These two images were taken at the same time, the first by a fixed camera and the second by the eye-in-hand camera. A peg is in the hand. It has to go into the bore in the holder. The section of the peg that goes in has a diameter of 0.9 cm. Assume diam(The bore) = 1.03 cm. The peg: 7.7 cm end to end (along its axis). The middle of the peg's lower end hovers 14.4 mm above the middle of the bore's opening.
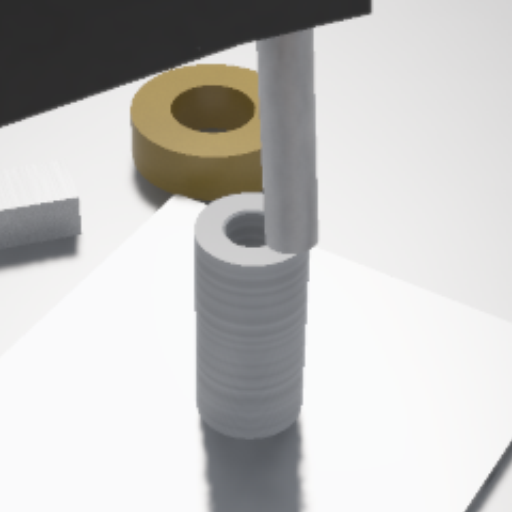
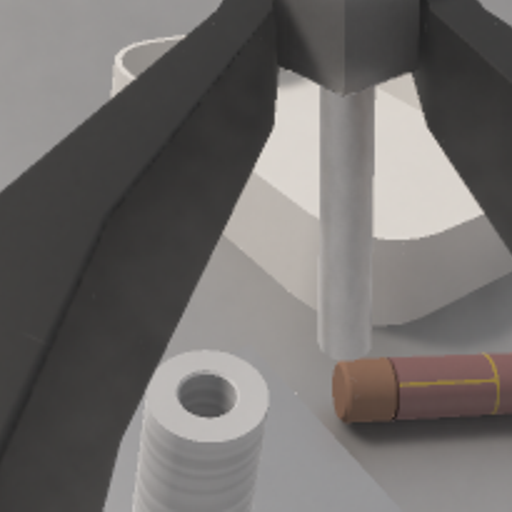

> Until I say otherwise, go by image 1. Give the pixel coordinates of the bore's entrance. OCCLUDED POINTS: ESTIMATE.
[252, 228]
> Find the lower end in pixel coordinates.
[292, 240]
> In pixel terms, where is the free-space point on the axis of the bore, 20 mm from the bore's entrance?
[254, 139]
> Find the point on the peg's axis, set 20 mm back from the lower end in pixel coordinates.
[288, 134]
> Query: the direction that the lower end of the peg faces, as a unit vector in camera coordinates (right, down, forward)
[0.02, 0.84, 0.55]
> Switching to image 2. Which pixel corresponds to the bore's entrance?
[208, 393]
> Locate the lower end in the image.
[345, 342]
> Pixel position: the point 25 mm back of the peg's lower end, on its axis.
[346, 210]
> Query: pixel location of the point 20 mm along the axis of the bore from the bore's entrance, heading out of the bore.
[221, 292]
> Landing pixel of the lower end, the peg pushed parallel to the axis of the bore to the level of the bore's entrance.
[332, 414]
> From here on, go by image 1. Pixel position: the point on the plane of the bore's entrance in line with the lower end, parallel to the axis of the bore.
[289, 304]
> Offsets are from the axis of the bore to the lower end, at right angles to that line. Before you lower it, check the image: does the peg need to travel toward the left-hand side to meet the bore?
Yes
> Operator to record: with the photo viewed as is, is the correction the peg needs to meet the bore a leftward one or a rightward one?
Leftward
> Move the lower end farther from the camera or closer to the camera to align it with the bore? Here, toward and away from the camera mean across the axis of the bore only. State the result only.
Farther
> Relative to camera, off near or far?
Near
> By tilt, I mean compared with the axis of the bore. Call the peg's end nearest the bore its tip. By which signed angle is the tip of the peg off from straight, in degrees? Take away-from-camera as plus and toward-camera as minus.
-7°
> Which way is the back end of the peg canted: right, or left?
It's canted left.
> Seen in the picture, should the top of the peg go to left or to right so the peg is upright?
right
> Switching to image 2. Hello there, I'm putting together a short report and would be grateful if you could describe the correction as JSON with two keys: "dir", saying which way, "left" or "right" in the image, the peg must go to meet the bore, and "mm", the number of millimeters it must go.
{"dir": "left", "mm": 22}
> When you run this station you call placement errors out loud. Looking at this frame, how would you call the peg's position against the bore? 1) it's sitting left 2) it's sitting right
2
